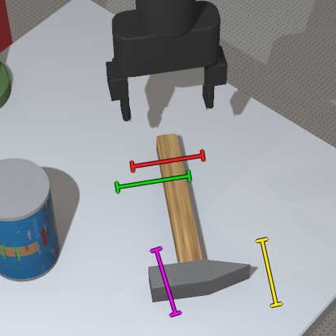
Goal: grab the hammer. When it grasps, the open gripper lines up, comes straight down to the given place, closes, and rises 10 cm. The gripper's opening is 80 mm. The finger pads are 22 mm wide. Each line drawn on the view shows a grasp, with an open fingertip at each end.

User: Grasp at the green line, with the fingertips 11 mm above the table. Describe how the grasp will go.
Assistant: It swings in the fingers, since they grip too far from its center of mass.
